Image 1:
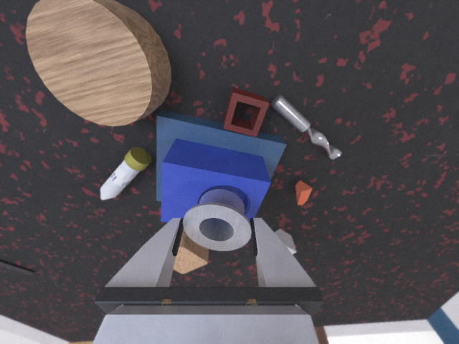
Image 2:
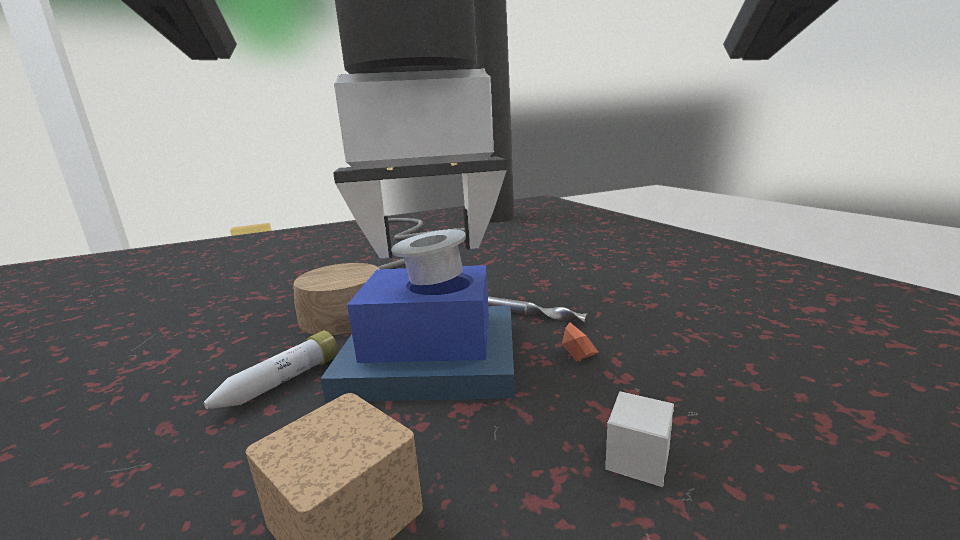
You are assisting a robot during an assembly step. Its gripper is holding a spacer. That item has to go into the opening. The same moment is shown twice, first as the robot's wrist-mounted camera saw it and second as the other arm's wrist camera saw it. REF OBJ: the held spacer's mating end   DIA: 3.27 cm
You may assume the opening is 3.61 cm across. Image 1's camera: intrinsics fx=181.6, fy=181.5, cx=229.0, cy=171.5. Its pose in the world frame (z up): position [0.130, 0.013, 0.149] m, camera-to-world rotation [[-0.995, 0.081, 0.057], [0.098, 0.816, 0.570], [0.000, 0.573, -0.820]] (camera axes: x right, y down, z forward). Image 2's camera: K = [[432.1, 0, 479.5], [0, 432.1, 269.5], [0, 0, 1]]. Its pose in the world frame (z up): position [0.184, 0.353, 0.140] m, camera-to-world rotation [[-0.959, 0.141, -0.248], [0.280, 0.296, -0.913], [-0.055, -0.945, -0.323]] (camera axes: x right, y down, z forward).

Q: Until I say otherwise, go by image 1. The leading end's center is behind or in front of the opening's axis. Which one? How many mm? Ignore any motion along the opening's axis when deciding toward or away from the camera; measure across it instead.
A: In front, 3.2 mm
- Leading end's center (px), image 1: x=221, y=206
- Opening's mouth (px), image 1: x=224, y=205
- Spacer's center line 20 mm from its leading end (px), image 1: x=216, y=228
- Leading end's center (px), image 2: x=436, y=274
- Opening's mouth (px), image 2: x=439, y=282
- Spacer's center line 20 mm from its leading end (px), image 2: x=428, y=242
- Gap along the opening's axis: 4.2 mm
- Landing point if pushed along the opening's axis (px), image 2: x=436, y=280
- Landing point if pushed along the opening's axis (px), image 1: x=222, y=202

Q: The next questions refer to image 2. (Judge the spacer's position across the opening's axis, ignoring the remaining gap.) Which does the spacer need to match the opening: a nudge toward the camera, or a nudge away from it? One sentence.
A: It needs a nudge toward the camera.
